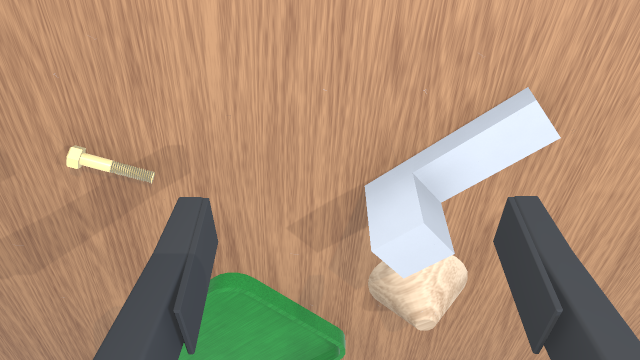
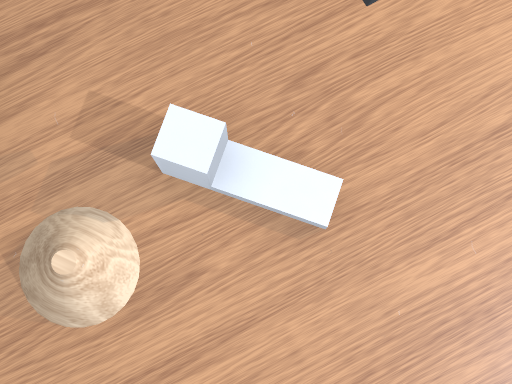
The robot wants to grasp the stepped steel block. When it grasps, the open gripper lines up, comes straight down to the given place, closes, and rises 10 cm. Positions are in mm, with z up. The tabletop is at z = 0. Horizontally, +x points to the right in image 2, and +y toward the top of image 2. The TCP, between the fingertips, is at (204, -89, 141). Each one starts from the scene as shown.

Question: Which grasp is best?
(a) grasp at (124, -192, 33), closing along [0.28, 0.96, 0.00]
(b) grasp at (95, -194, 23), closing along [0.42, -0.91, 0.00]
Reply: (a)

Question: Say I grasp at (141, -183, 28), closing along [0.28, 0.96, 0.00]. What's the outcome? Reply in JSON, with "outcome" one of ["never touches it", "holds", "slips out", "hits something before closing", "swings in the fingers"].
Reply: {"outcome": "holds"}

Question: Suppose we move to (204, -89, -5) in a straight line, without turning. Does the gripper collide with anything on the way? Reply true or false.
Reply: true

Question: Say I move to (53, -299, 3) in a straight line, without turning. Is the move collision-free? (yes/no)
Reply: no
